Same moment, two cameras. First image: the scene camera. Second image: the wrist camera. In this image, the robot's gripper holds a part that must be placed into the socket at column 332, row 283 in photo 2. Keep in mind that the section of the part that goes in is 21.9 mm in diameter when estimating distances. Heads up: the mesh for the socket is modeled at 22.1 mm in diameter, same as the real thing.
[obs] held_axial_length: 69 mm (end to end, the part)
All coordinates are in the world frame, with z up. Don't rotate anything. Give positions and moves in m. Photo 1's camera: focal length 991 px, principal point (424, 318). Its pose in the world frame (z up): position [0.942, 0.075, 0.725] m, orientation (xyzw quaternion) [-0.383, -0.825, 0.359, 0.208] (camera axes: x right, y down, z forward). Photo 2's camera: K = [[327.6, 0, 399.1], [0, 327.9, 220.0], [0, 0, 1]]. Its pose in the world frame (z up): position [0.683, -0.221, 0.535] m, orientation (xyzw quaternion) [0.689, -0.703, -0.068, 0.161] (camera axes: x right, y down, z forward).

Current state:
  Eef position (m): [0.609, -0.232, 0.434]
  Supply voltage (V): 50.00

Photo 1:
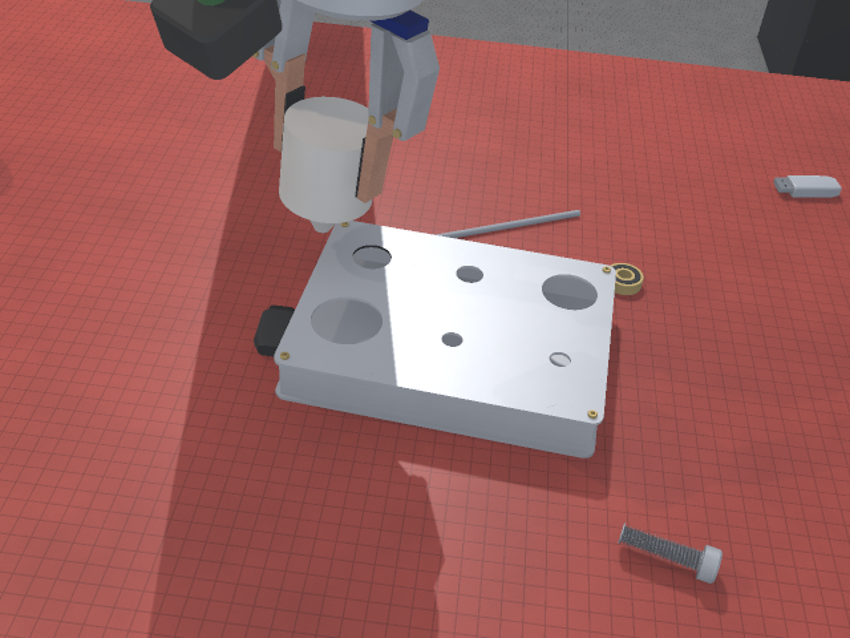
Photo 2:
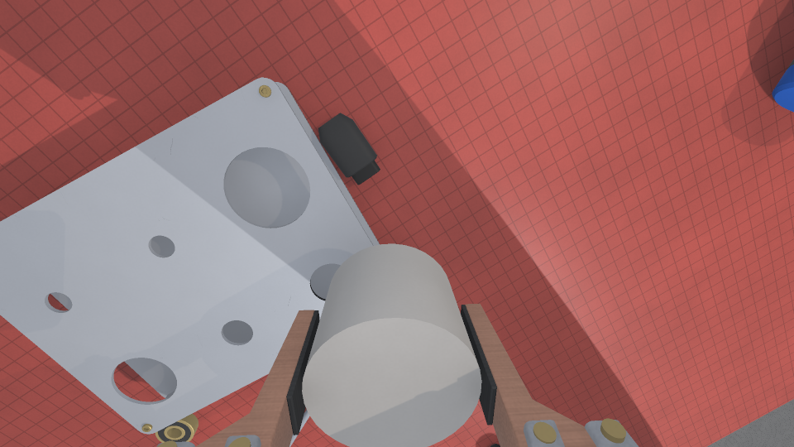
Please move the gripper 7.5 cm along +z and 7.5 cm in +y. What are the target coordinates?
[0.609, -0.157, 0.509]

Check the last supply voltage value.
50.00 V
